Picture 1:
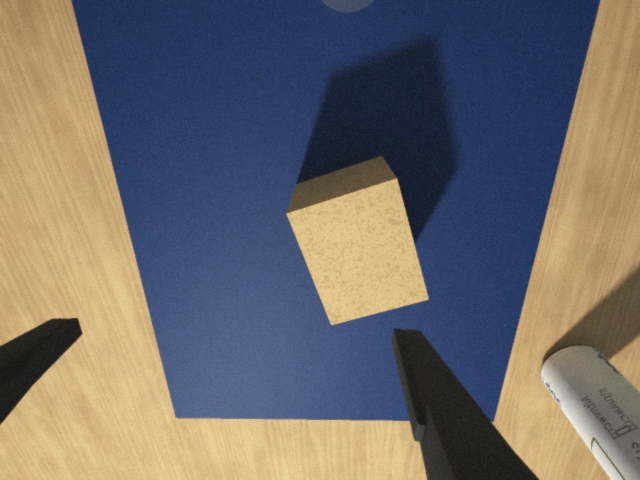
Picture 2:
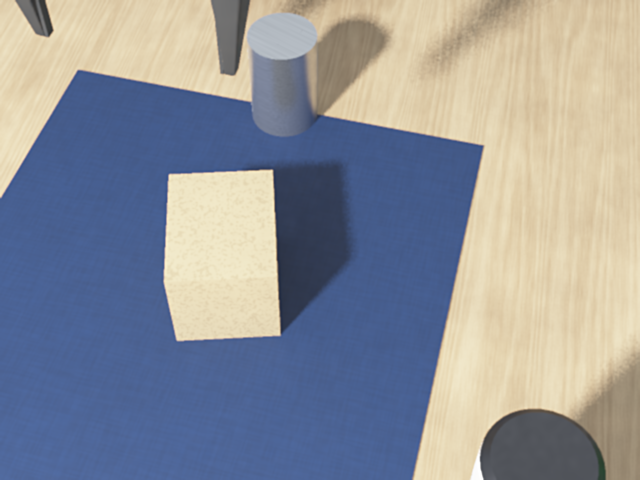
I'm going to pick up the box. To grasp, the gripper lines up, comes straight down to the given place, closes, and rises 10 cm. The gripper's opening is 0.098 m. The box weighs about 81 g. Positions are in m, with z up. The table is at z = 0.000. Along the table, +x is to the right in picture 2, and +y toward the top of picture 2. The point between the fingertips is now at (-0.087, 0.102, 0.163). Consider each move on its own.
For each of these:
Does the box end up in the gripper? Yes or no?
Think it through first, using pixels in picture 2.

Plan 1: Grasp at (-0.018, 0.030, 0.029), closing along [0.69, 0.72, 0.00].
Open fingertips: (210, 356) and (327, 257)
Their height above the table: 0.029 m
Way in: clear.
The fingers overlap it by 0.034 m from their tips.
They meet a corner or a slope.
That's too steep for friction to hold.
Answer: No

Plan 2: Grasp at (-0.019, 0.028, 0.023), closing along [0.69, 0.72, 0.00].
Open fingertips: (209, 362) and (325, 264)
Their height above the table: 0.023 m
Way in: clear.
The fingers overlap it by 0.039 m from their tips.
They meet a corner or a slope.
That's too steep for friction to hold.
Answer: No

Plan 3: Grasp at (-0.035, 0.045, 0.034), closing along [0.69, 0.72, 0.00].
Open fingertips: (182, 329) and (300, 233)
Their height above the table: 0.034 m
Way in: clear.
The fingers overlap it by 0.029 m from their tips.
They meet a corner or a slope.
That's too steep for friction to hold.
Answer: No

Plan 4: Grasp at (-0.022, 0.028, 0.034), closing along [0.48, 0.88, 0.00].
Open fingertips: (219, 364) and (304, 243)
Their height above the table: 0.034 m
Way in: clear.
The fingers overlap it by 0.029 m from their tips.
They meet a corner or a slope.
That's too steep for friction to hold.
Answer: No

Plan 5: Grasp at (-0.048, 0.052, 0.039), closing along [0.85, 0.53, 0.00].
Open fingertips: (148, 300) and (291, 231)
Their height above the table: 0.039 m
Way in: clear.
The fingers overlap it by 0.024 m from their tips.
Width at the pads: 0.074 m
Once gripped, the pads press on it about 25° from head-on.
Weight: about 81 g
Center of mass: (224, 255), 0.013 m horizontally from the middle of where it's gripped
The pads can hold that.
Answer: Yes

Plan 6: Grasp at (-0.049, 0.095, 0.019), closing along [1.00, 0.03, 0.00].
Open fingertips: (151, 229) and (302, 226)
Their height above the table: 0.019 m
Way in: clear.
The fingers overlap it by 0.044 m from their tips.
Width at the pads: 0.063 m
Once gripped, the pads press on it head-on.
Weight: about 81 g
Center of mass: (224, 255), 0.031 m horizontally from the middle of where it's gripped
The pads can hold that.
Answer: Yes
